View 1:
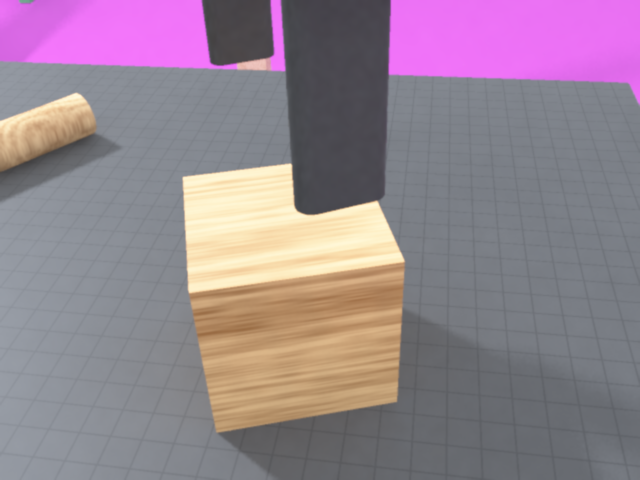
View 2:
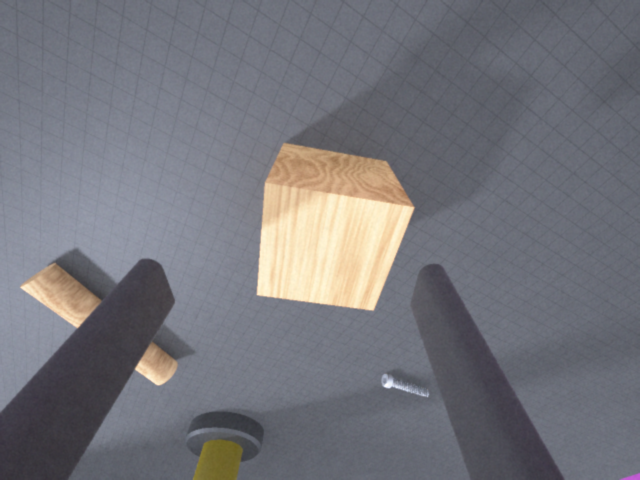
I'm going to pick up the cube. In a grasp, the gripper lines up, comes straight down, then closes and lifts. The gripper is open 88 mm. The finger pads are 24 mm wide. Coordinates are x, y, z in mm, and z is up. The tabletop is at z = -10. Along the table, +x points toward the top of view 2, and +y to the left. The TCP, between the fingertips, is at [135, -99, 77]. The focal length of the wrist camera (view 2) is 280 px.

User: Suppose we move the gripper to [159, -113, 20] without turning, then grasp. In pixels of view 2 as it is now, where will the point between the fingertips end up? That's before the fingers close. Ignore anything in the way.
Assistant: [328, 169]

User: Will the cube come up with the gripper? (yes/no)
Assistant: yes
